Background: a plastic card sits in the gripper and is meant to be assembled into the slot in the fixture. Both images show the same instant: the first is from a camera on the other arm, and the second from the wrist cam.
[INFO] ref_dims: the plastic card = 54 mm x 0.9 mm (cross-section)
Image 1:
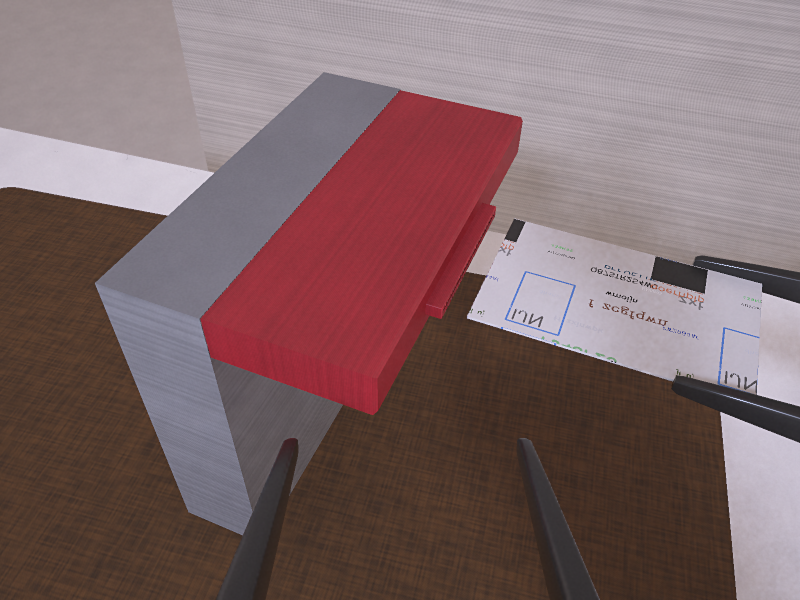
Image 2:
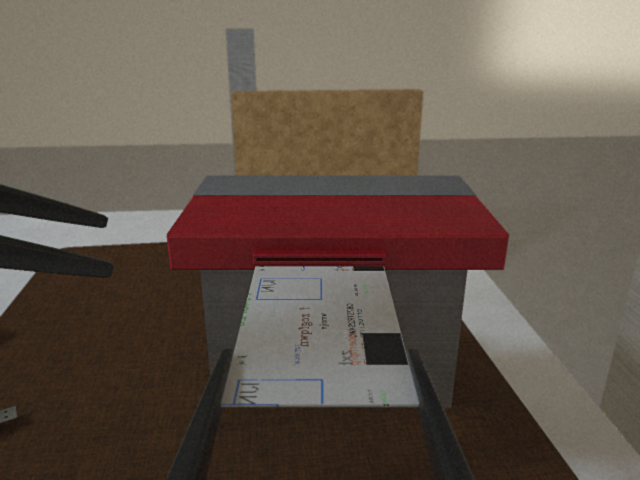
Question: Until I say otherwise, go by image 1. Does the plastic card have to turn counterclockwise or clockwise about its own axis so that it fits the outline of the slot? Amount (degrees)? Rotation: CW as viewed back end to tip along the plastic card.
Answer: 0 degrees
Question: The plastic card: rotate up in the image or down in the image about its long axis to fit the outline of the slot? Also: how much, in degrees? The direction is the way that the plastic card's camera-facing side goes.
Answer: 0 degrees
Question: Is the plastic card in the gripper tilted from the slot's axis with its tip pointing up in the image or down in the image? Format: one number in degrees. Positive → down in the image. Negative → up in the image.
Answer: 0
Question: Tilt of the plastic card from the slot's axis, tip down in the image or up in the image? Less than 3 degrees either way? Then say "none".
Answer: none
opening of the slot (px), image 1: (471, 258)
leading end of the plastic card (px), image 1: (492, 264)
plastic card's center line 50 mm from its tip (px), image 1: (641, 306)
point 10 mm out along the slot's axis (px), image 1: (499, 266)
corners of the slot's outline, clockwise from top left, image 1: (494, 213), (493, 216), (444, 311), (444, 307)
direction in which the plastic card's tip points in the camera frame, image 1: [-0.93, -0.28, 0.25]
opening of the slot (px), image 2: (319, 259)
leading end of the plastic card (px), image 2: (319, 267)
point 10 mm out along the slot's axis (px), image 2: (319, 269)
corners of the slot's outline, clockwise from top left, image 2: (258, 258), (380, 258), (380, 261), (258, 261)
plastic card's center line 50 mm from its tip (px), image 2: (319, 332)
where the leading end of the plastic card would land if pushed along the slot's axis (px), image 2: (319, 259)
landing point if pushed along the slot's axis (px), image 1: (471, 258)
